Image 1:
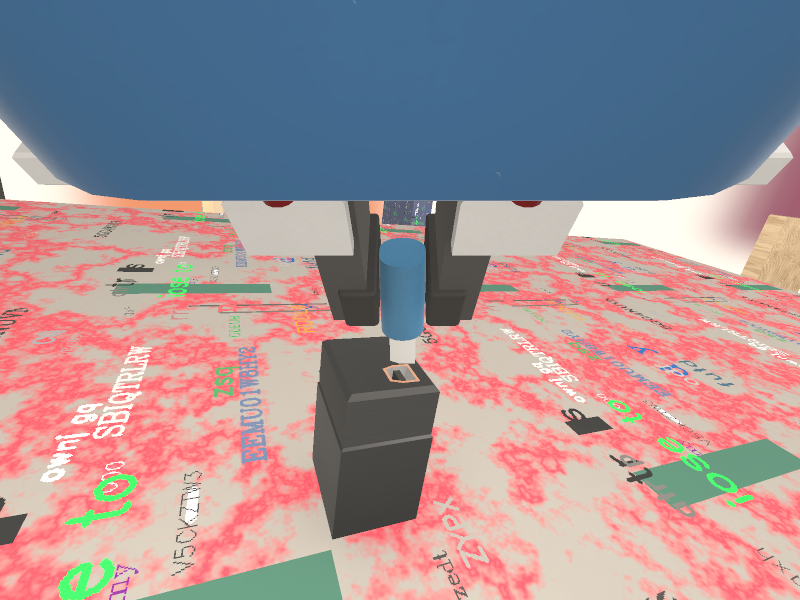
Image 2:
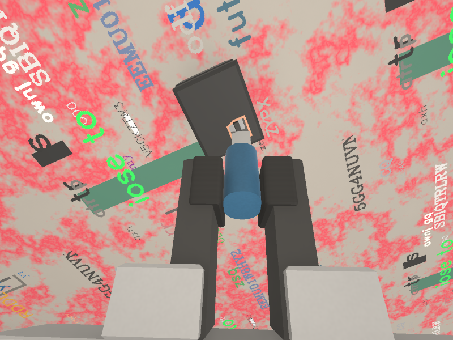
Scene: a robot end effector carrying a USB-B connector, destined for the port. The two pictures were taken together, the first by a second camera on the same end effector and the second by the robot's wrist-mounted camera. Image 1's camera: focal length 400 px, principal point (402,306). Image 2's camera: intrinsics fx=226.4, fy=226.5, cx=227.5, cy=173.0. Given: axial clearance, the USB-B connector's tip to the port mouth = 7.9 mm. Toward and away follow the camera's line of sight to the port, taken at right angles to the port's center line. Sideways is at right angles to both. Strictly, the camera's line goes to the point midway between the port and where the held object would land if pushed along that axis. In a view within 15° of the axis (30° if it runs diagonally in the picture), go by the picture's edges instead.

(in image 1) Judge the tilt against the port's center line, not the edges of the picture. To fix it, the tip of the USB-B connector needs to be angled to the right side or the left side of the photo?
It needs to be angled to the left side.
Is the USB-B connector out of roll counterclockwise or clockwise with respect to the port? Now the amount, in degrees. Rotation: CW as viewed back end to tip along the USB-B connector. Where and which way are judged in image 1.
20° clockwise
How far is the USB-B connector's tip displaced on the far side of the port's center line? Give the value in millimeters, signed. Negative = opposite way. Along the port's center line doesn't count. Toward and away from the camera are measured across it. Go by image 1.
-1.9
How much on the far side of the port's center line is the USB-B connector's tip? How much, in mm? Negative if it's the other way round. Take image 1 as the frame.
-1.9
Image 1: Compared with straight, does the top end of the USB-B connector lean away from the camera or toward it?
toward
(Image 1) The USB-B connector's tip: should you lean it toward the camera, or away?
toward
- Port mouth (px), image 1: (400,373)
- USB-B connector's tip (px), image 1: (402,354)
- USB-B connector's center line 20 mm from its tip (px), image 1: (402,302)
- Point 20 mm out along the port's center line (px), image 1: (409,315)
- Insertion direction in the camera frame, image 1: [-0.14, 0.92, 0.37]
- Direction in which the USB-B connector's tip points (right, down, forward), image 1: [0.00, 0.77, 0.64]
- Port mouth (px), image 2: (238,129)
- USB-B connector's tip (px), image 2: (240,138)
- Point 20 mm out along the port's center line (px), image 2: (246,143)
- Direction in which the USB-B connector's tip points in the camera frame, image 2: [0.03, -0.68, 0.73]
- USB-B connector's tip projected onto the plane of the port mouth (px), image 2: (238,133)
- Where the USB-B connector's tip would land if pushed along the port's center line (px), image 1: (399,376)
